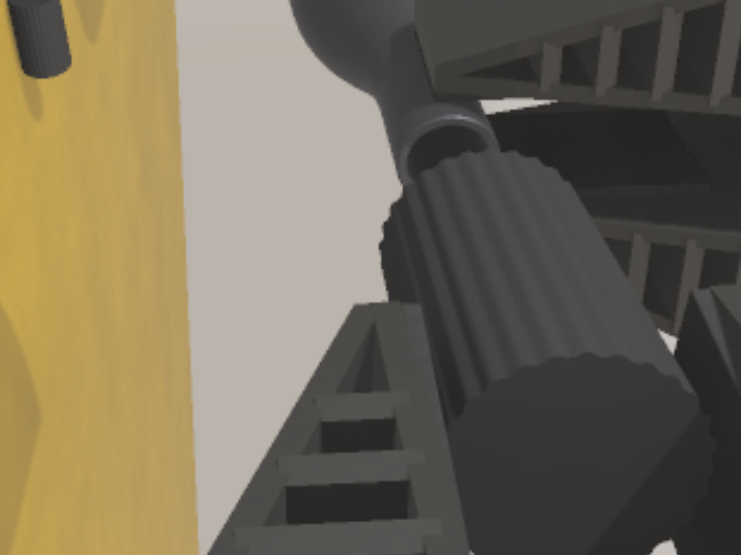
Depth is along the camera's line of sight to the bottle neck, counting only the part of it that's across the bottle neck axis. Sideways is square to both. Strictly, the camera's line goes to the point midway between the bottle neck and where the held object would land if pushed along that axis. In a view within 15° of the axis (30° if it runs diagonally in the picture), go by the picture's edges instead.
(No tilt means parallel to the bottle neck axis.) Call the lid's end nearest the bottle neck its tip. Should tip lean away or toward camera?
toward
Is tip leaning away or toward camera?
away
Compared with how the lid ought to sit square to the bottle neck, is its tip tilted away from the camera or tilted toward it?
Away from the camera
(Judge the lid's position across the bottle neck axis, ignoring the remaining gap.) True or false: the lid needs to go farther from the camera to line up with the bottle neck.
True
